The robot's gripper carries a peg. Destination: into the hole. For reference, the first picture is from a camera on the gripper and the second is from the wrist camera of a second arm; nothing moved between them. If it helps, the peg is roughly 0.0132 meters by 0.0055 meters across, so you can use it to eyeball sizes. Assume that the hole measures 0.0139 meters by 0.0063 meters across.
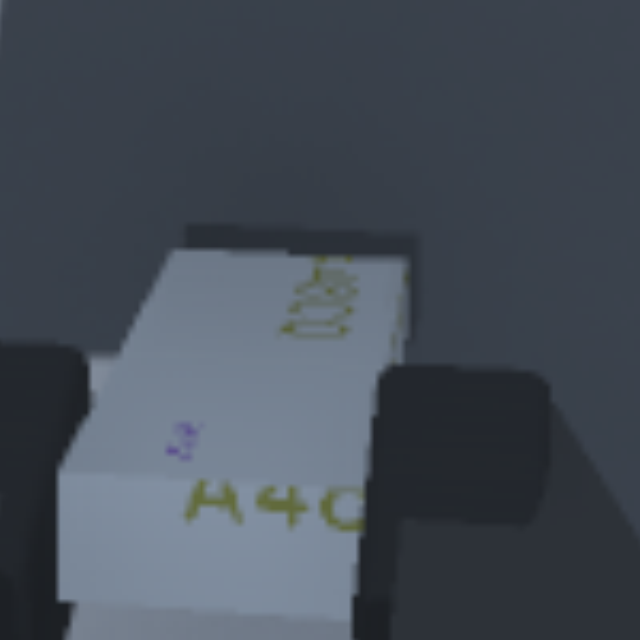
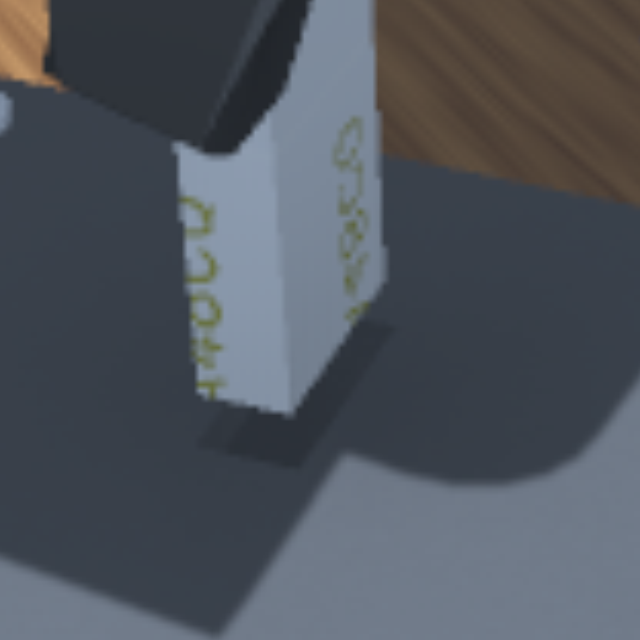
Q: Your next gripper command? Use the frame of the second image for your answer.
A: It's lined up and straight, so slide it straight in.
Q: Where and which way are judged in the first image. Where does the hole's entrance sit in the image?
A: [297, 282]
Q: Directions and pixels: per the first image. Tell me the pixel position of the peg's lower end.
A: [288, 303]
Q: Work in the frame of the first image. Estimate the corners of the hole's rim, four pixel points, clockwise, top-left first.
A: [179, 222], [418, 234], [417, 343], [177, 330]
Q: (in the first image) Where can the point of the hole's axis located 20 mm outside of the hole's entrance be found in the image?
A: [255, 411]
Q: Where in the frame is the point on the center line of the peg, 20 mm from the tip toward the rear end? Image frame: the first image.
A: [243, 440]
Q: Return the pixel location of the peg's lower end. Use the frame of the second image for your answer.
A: [293, 335]
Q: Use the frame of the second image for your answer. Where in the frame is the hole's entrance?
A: [298, 384]
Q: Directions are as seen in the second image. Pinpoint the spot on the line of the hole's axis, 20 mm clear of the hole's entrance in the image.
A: [278, 90]
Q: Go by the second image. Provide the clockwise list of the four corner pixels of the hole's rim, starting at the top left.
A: [297, 304], [396, 326], [298, 470], [194, 446]
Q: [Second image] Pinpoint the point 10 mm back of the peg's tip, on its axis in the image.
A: [284, 189]
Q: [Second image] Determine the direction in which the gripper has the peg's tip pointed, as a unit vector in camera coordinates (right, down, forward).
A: [-0.02, 0.82, 0.57]
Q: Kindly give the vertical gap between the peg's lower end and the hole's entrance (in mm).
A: 4
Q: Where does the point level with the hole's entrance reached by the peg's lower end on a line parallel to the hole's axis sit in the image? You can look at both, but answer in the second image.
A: [297, 386]
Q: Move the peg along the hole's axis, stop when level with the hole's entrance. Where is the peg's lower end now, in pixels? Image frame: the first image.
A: [294, 283]
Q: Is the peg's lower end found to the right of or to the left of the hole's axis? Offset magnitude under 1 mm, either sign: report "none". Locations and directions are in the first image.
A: none
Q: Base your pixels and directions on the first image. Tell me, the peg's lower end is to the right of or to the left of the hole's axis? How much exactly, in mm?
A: 0 mm
